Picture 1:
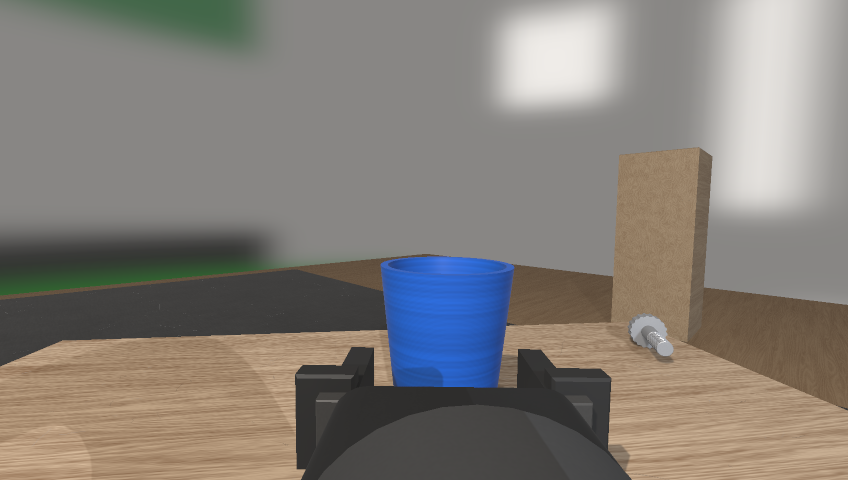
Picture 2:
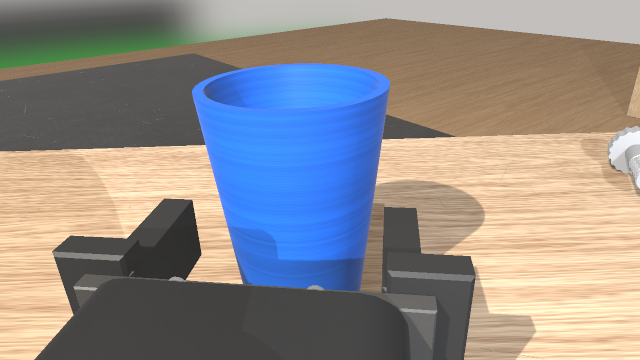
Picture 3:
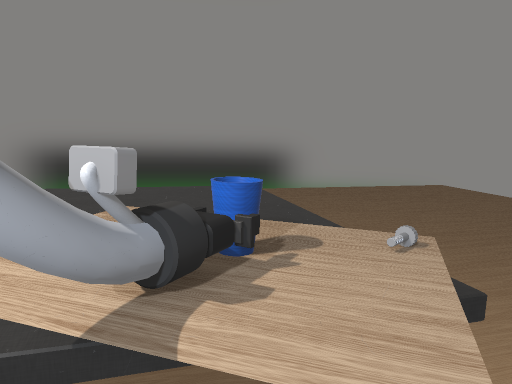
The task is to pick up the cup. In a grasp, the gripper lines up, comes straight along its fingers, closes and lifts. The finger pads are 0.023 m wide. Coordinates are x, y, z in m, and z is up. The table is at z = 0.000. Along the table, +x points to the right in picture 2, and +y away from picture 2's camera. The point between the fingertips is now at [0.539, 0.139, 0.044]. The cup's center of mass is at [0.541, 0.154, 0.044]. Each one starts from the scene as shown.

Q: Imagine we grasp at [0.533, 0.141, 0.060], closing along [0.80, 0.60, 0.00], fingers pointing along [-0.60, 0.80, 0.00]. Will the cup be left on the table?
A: Yes

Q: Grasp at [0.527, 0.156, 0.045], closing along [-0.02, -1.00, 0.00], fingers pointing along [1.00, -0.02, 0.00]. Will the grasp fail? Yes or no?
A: Yes

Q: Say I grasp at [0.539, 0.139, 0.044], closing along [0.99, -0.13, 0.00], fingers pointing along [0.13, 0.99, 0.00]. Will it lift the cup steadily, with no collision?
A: No.

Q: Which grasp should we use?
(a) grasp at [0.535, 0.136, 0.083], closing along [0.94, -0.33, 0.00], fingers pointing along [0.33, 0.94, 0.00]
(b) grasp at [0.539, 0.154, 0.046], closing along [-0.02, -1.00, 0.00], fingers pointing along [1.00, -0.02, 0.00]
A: (b)

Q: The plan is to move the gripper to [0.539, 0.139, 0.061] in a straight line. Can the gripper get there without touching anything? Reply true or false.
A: true

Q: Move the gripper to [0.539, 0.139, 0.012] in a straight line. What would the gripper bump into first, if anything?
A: The table

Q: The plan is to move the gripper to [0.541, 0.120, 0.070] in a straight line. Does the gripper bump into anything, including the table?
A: No
